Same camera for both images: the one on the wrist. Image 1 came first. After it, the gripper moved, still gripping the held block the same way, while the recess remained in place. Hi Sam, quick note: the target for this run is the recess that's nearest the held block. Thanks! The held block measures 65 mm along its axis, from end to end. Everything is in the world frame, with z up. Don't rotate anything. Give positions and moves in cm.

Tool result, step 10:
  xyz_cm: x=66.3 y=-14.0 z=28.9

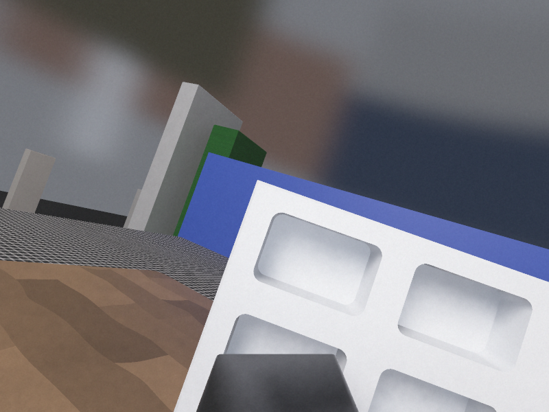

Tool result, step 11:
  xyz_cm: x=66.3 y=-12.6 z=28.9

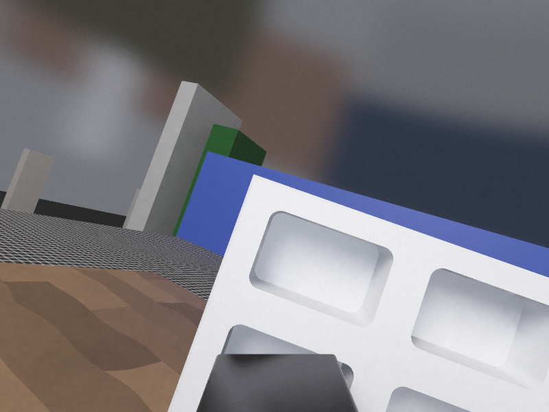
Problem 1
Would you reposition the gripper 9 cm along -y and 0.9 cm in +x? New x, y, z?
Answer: x=67.2 y=-21.6 z=28.9
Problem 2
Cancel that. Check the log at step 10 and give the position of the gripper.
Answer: x=66.3 y=-14.0 z=28.9
